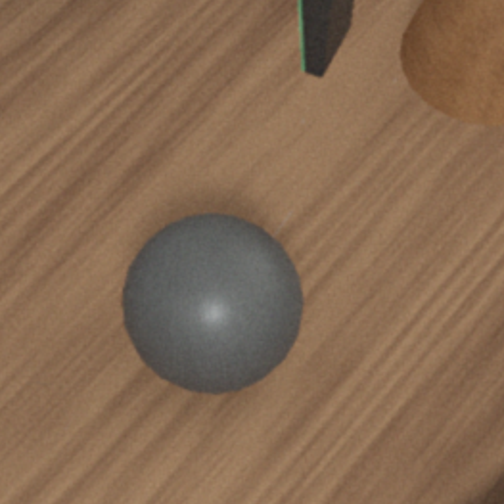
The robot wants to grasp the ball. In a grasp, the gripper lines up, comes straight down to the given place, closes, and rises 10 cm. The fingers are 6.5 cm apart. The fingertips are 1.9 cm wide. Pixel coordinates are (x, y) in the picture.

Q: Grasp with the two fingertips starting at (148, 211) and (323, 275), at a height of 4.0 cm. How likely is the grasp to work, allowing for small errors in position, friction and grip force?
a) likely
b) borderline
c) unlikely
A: b
